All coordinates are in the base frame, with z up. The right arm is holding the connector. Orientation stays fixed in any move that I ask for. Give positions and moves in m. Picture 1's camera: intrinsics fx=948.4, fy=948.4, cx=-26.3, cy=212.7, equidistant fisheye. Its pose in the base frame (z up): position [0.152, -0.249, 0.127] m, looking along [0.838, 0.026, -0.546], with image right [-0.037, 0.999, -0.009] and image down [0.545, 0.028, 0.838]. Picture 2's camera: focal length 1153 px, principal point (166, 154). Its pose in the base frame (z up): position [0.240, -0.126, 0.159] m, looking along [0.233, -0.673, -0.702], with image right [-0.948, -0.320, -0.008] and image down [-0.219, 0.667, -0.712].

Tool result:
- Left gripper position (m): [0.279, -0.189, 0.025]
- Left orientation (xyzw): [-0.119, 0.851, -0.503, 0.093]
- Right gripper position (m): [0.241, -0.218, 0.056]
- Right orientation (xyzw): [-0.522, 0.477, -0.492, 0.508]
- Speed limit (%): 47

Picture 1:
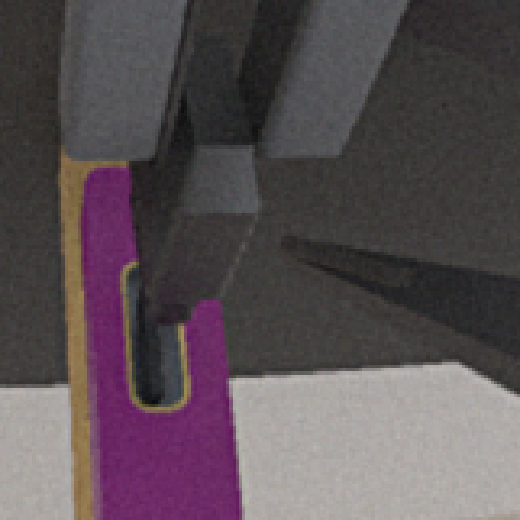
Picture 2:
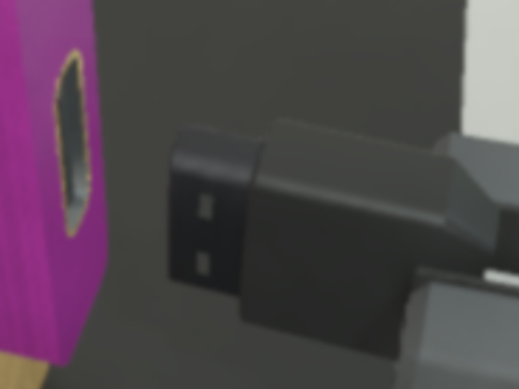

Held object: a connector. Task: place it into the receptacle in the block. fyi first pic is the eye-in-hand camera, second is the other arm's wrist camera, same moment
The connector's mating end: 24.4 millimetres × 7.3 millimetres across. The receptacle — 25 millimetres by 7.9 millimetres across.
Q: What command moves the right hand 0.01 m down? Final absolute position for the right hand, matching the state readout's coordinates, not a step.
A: [0.241, -0.218, 0.046]
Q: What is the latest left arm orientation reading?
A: [-0.119, 0.851, -0.503, 0.093]
